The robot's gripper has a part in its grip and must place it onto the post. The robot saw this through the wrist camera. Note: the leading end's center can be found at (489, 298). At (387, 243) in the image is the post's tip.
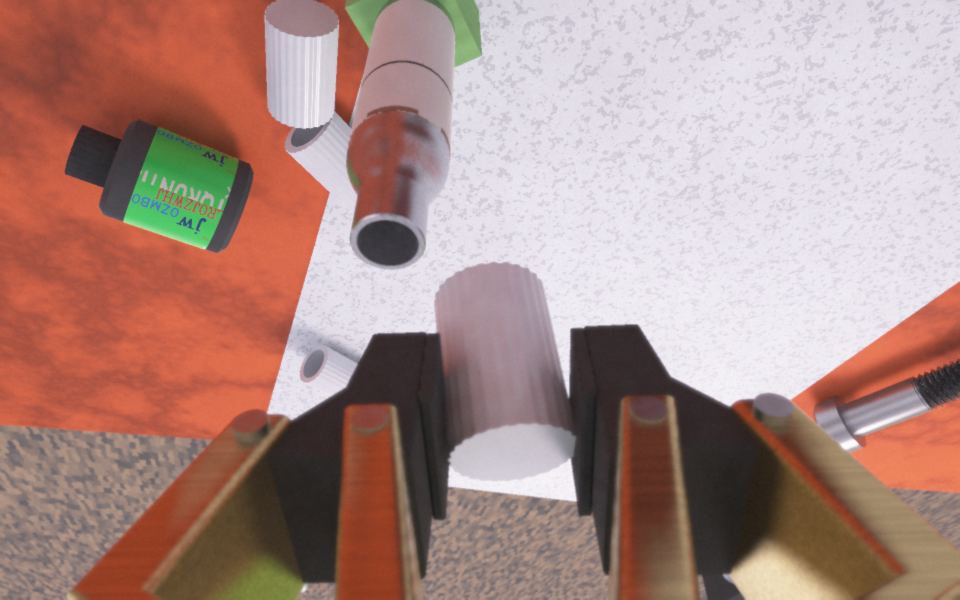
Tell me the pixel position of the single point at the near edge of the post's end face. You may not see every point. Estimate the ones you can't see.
(387, 214)
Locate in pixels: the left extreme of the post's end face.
(349, 241)
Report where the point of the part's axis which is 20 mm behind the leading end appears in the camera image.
(504, 393)
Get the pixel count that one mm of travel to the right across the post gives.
5.5
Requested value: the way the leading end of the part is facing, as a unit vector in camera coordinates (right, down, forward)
[-0.11, -0.78, 0.61]
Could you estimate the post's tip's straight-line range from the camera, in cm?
12.7 cm
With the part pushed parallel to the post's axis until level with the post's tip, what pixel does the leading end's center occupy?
(488, 268)
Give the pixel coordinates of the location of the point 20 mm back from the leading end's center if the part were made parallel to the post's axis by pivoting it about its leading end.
(491, 388)
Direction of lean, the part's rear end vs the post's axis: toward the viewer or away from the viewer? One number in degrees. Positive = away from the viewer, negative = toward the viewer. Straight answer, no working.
5
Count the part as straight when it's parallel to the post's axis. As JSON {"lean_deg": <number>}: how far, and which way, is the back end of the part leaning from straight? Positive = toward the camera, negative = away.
{"lean_deg": -5}
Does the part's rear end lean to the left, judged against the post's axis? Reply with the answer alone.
No
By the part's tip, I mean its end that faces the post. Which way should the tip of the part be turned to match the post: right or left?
Right
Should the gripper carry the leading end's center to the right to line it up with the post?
No
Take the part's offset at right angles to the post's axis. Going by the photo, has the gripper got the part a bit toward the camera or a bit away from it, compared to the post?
A bit away from the camera, 5.0 mm.
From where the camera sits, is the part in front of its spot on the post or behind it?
behind
